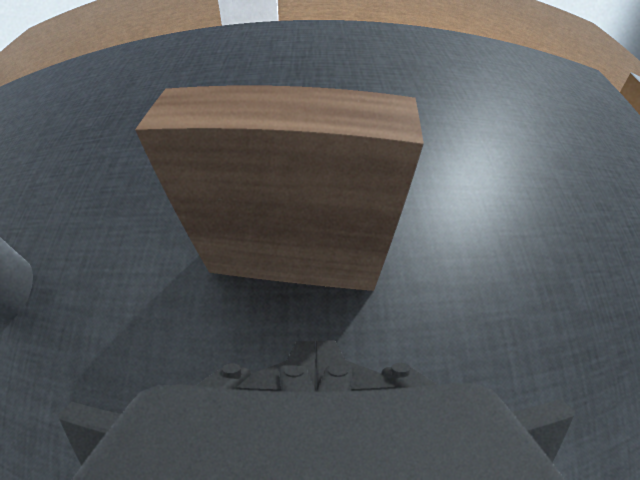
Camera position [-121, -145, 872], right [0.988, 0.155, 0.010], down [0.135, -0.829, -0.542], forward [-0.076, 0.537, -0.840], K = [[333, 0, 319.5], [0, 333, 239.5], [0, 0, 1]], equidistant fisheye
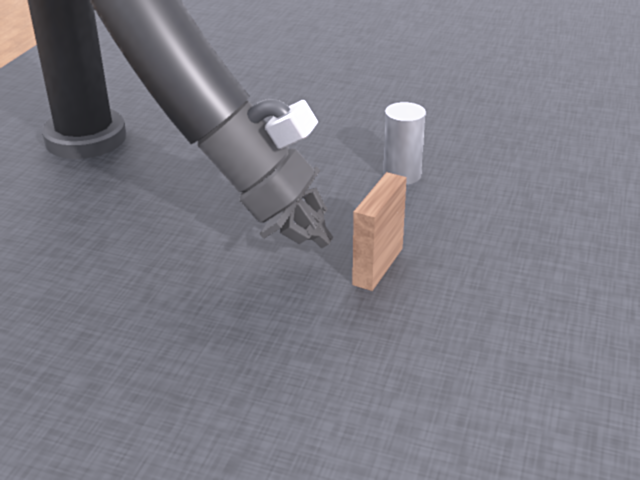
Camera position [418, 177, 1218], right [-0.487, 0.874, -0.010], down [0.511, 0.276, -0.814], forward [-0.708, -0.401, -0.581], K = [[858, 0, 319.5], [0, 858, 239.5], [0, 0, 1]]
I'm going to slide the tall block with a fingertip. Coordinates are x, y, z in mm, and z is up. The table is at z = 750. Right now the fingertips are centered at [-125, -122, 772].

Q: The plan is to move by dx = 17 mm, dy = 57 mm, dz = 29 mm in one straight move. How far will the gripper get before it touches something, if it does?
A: About 35 mm
